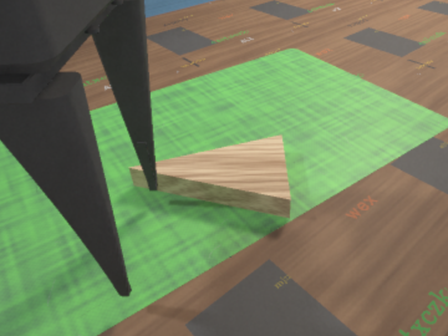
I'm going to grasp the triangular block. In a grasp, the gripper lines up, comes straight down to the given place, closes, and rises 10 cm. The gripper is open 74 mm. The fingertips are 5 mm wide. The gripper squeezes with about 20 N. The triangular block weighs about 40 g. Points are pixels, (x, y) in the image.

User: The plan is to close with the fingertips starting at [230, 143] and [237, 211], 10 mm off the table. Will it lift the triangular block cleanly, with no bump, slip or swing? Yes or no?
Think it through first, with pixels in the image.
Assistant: Way in: clear.
The fingers overlap it by 7 mm from their tips.
Width at the pads: 48 mm
Once gripped, the pads press on it about 20° from head-on.
Weight: about 40 g
Center of mass: [234, 174], 1 mm horizontally from the middle of where it's gripped
The pads can hold that.
Answer: Yes
